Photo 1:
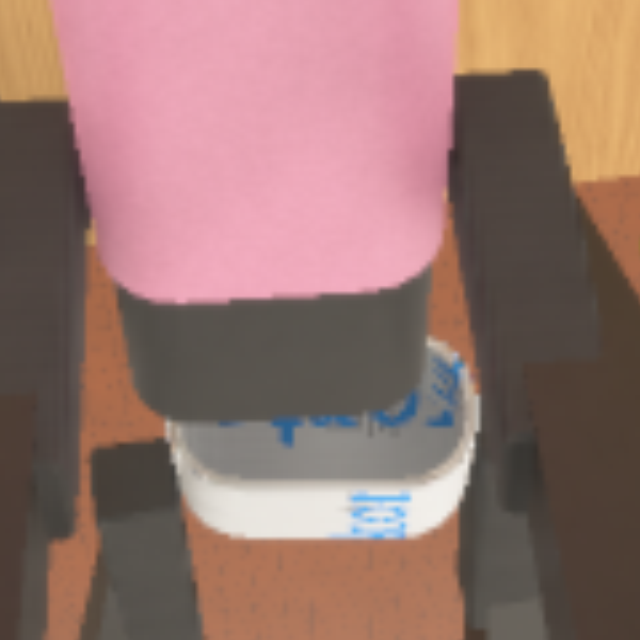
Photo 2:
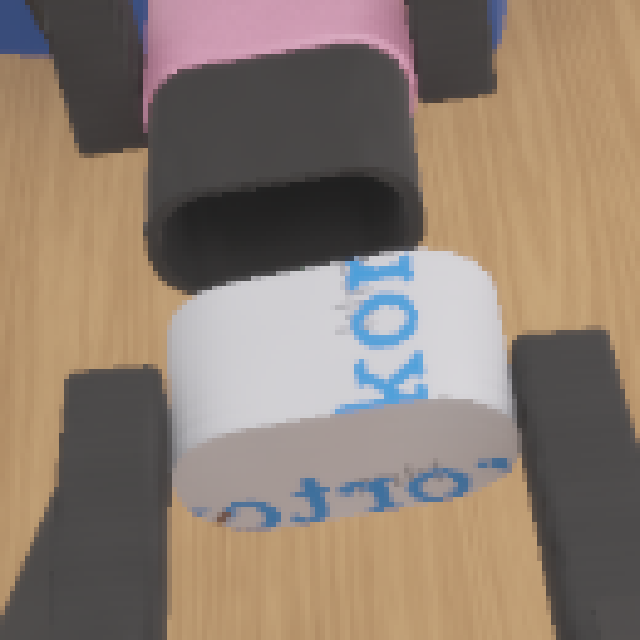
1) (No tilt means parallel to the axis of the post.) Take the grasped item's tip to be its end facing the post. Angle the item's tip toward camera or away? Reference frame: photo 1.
away
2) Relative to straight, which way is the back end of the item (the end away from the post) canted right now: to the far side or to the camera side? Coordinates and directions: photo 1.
Far side
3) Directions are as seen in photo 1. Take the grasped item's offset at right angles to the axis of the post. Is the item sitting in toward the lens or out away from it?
out
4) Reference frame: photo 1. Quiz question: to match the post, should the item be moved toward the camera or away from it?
Toward it
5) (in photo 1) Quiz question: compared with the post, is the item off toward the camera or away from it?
Away from it
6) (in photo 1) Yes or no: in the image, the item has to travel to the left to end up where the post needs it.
Yes
